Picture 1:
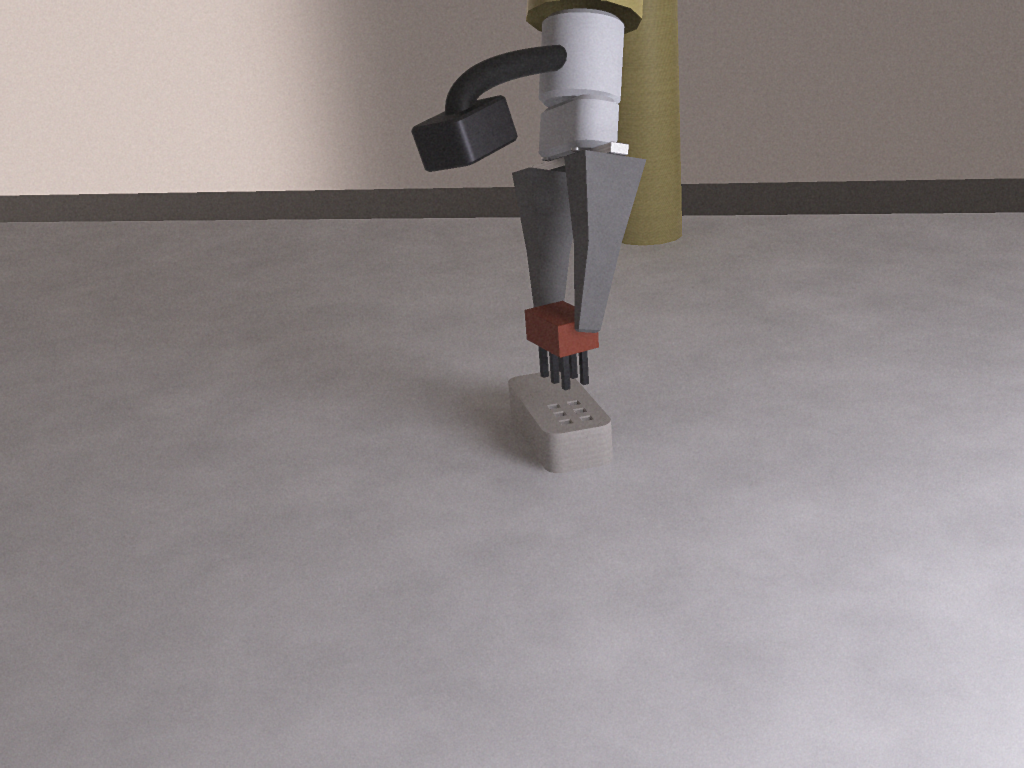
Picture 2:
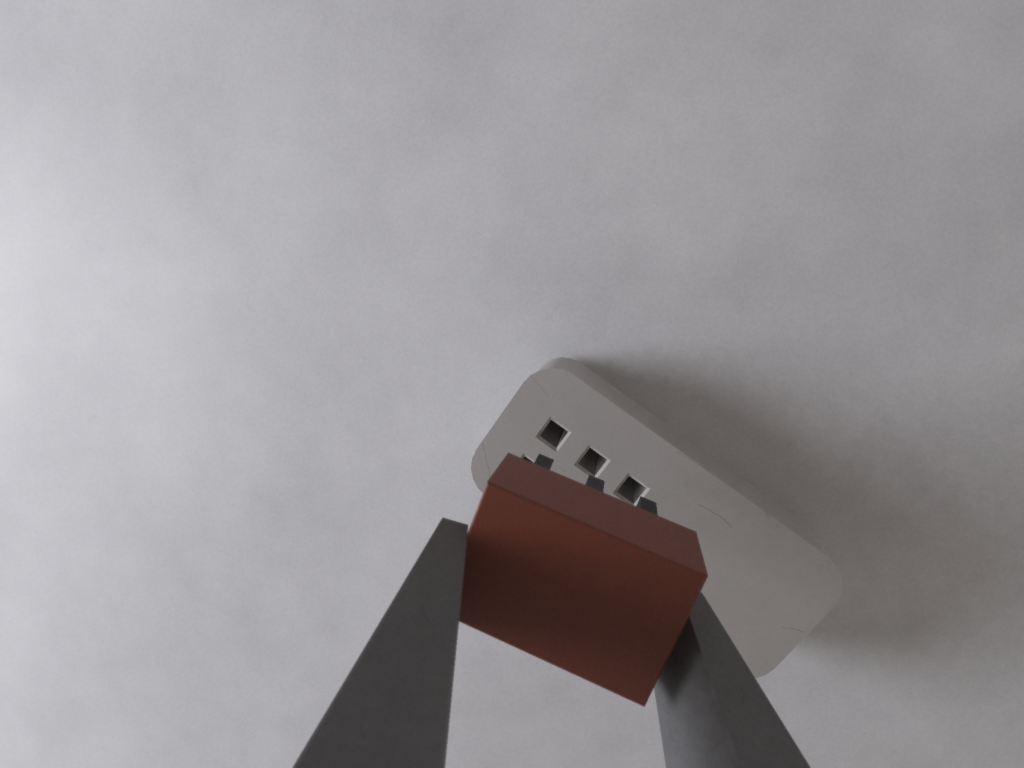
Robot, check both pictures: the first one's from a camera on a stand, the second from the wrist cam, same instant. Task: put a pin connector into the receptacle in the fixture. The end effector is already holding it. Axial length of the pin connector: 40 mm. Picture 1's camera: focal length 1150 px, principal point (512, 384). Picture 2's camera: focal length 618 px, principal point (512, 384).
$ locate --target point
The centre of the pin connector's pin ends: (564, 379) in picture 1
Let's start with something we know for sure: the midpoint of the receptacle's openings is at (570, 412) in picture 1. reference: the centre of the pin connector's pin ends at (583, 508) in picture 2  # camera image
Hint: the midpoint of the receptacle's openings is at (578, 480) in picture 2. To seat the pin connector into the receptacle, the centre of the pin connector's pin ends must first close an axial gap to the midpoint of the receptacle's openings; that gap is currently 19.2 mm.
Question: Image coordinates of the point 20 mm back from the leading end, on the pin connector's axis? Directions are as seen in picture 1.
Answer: (562, 346)
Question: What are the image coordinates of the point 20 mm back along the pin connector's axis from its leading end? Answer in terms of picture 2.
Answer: (576, 545)
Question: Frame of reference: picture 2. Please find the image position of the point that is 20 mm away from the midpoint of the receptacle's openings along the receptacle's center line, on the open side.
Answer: (571, 508)
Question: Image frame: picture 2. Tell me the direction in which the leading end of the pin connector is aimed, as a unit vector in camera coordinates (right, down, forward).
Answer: [0.18, -0.15, 0.97]
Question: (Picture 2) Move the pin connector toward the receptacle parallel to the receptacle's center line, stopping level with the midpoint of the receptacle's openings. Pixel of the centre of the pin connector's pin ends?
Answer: (589, 482)
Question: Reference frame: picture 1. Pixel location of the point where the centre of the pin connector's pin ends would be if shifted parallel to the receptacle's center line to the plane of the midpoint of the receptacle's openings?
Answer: (566, 411)
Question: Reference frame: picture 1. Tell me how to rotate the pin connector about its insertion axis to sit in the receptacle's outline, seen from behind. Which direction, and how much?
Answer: Clockwise, 14 degrees
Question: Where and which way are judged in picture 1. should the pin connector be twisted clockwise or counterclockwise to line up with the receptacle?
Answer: clockwise
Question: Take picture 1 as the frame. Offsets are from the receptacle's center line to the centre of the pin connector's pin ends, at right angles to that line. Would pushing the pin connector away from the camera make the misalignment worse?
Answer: Yes
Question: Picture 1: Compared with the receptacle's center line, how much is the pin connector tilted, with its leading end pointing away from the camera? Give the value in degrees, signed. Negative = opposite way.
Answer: 0
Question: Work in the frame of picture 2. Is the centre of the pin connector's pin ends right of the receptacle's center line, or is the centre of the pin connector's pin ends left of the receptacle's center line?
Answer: right
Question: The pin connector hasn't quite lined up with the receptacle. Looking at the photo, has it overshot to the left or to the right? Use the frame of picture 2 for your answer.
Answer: It has overshot to the right.
